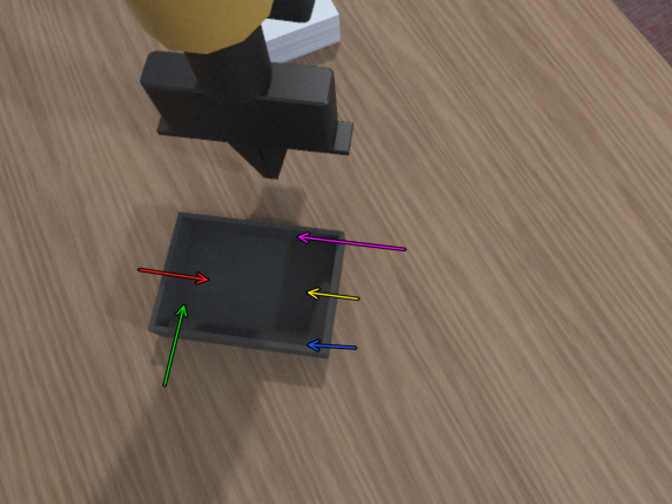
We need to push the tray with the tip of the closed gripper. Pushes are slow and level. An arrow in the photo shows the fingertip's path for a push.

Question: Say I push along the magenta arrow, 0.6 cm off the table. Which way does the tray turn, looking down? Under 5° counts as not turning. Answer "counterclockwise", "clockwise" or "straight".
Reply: counterclockwise
